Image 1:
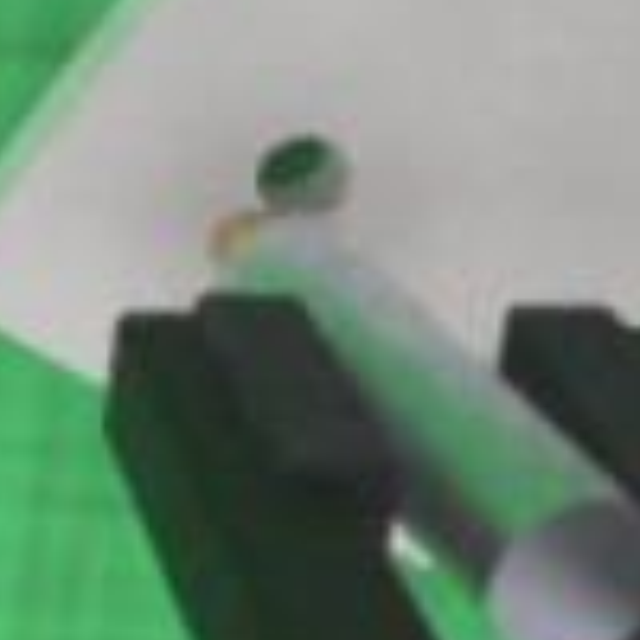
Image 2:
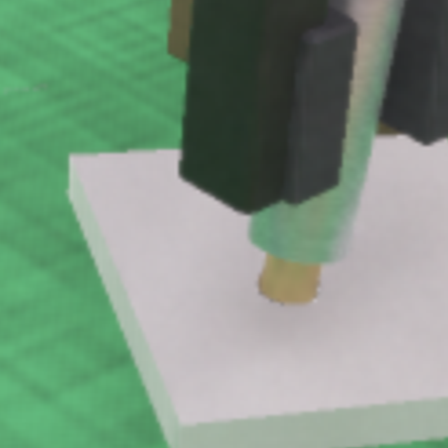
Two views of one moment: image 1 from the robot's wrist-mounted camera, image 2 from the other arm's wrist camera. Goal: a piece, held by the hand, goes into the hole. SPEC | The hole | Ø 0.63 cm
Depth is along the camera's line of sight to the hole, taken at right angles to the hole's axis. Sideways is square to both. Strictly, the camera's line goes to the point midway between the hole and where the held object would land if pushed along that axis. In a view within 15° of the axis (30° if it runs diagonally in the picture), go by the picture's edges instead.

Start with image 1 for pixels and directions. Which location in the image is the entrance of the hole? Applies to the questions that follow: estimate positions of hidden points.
(303, 180)

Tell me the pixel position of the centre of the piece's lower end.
(245, 245)

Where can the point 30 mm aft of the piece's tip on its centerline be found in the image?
(505, 507)

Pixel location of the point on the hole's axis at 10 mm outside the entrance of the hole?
(353, 256)

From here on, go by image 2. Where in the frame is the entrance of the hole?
(288, 285)

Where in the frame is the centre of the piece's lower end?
(287, 292)

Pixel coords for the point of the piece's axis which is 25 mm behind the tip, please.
(338, 49)

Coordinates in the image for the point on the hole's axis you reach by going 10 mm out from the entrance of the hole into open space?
(298, 199)

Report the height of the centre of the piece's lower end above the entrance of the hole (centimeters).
0.28 cm

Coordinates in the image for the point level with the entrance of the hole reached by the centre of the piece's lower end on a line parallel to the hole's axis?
(284, 316)

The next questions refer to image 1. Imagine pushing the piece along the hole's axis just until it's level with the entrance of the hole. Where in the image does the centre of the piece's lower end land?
(233, 224)

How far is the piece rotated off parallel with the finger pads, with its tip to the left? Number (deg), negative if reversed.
9

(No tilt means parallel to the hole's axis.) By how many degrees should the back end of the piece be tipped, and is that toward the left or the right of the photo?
9°, toward the left.

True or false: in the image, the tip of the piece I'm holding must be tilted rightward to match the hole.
True
